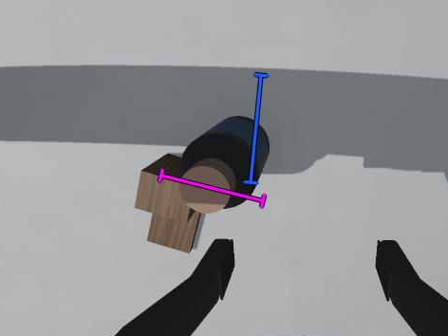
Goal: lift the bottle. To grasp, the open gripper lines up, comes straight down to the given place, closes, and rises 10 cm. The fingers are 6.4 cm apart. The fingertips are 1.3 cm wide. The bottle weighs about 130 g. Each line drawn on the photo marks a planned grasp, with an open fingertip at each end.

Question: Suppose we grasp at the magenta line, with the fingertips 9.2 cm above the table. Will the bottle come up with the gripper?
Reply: Yes
